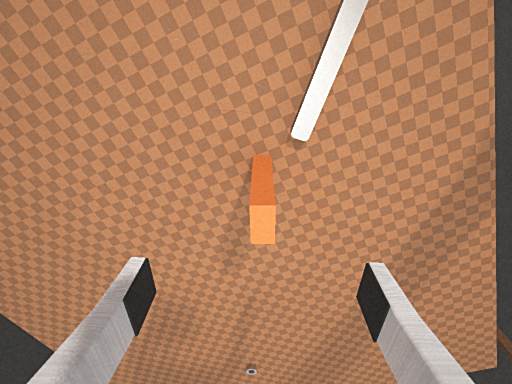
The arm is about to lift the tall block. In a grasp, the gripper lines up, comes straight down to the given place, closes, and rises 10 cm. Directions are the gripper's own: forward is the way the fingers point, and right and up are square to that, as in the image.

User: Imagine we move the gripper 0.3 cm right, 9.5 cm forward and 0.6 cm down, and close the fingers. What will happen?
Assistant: It's held firmly, and lifts cleanly.

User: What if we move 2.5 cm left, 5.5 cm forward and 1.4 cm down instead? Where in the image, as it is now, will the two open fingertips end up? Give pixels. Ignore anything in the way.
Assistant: [150, 227] and [291, 230]

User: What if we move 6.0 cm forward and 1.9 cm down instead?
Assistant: [189, 229] and [325, 232]

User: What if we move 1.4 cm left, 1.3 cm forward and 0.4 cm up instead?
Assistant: [132, 249] and [324, 254]

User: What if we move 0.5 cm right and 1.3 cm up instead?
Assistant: [159, 254] and [378, 259]
